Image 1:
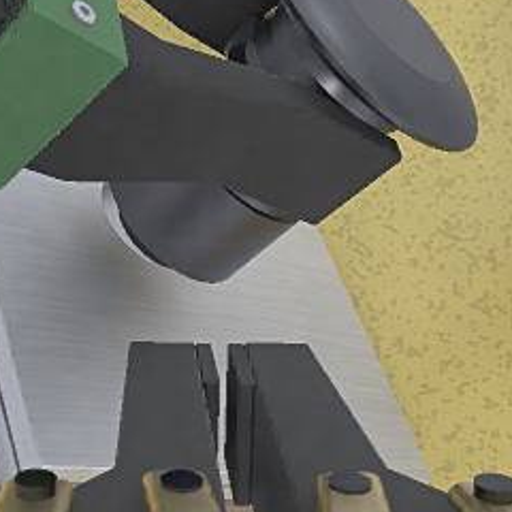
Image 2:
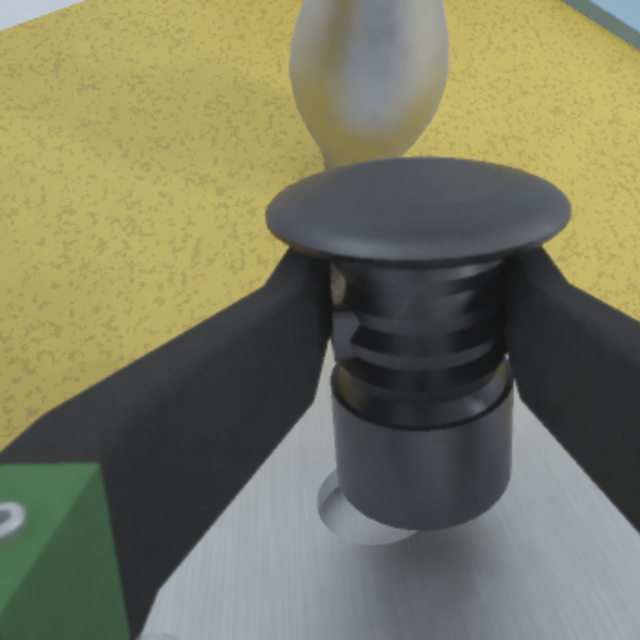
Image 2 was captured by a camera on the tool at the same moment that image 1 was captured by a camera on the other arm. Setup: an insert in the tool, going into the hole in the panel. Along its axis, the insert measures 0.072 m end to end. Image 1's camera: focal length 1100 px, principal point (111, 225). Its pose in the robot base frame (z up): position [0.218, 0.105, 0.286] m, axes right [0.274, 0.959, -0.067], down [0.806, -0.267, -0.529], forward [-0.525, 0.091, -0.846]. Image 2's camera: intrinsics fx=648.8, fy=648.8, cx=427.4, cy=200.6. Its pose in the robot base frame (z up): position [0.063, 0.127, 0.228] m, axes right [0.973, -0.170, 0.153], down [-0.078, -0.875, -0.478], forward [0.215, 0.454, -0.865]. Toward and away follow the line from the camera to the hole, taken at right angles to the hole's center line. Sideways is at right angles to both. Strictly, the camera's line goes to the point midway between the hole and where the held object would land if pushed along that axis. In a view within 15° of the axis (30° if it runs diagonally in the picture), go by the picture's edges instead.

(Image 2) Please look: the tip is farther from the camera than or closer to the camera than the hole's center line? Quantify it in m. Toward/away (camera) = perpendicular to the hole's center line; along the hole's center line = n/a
Closer, 0.0061 m
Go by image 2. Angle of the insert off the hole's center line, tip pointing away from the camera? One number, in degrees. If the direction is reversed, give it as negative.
-1
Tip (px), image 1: (155, 229)
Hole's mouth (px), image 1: (148, 219)
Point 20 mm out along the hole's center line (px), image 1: (202, 170)
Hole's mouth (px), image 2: (377, 495)
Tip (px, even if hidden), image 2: (424, 487)
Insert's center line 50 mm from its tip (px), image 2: (420, 284)
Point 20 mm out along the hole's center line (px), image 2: (375, 424)
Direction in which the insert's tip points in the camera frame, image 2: [0.02, 0.95, 0.31]
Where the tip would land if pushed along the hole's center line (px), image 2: (424, 513)
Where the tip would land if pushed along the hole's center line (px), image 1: (136, 247)
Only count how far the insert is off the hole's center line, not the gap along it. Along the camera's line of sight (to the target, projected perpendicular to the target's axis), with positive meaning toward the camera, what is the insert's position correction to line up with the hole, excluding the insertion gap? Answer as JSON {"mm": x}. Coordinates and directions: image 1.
{"mm": -12.1}
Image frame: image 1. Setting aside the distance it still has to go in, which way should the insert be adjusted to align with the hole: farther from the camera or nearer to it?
Farther
